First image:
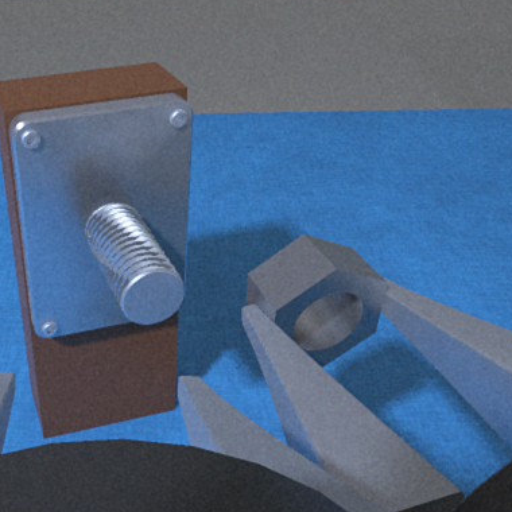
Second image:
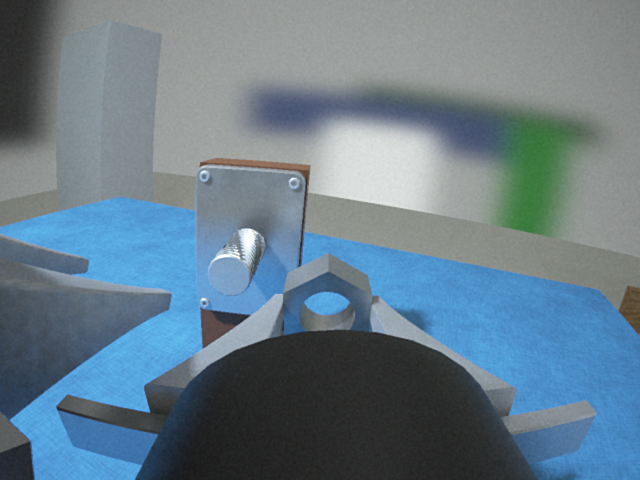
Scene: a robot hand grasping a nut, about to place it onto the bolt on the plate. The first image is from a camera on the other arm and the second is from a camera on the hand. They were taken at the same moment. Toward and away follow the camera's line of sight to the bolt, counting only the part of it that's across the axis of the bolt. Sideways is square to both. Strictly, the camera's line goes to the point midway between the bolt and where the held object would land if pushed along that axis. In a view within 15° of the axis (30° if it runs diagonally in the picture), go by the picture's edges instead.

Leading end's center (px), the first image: (297, 285)
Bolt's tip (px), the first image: (153, 298)
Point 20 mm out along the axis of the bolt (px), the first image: (178, 341)
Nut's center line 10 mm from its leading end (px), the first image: (314, 306)
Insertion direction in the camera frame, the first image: [-0.24, -0.53, 0.81]
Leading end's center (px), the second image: (327, 294)
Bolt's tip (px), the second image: (228, 276)
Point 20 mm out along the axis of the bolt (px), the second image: (215, 296)
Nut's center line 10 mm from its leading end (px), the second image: (327, 306)
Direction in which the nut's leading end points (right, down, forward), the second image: [0.02, -0.35, 0.94]
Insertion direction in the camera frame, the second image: [0.01, -0.29, 0.96]
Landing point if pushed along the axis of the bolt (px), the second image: (326, 289)
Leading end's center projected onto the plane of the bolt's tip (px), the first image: (288, 275)
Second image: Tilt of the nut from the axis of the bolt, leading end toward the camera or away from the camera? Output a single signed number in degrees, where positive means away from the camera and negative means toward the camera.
-3
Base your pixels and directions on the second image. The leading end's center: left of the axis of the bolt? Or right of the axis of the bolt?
Right
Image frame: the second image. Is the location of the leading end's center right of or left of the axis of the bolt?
Right
